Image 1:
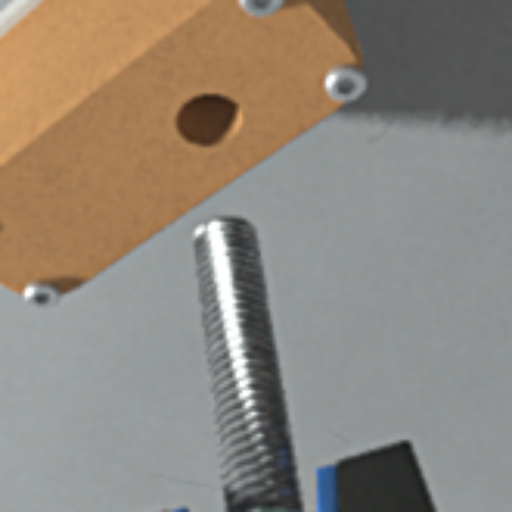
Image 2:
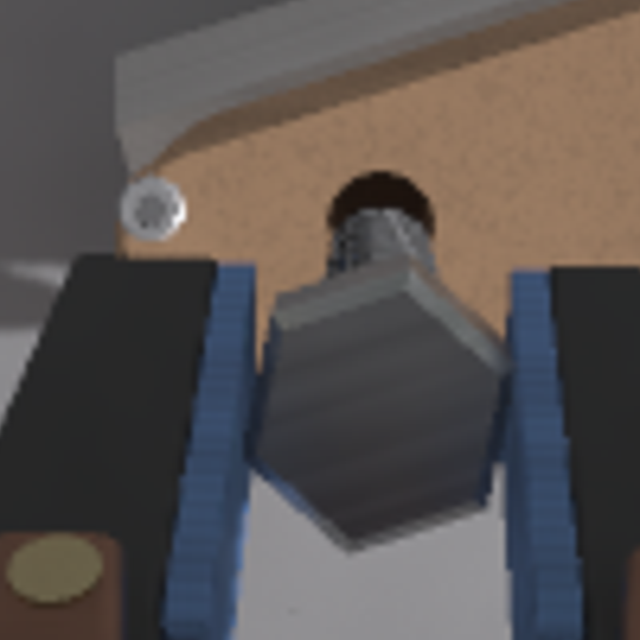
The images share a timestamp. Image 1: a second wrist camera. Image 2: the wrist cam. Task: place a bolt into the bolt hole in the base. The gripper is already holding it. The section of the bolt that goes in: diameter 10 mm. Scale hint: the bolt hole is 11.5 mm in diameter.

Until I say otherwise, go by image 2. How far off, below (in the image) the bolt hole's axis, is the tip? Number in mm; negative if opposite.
-0.6
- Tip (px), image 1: (225, 237)
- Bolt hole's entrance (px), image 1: (208, 120)
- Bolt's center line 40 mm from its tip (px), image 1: (257, 458)
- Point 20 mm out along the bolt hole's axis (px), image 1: (220, 200)
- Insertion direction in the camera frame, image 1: [-0.14, -0.73, 0.67]
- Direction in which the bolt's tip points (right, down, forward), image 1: [-0.14, -0.73, 0.67]
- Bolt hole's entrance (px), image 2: (380, 225)
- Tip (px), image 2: (381, 260)
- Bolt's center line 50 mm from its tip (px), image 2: (379, 378)
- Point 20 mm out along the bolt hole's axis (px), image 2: (379, 254)
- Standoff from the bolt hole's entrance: 27.5 mm
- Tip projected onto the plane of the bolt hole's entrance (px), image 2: (382, 219)
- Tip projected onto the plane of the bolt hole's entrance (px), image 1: (209, 123)
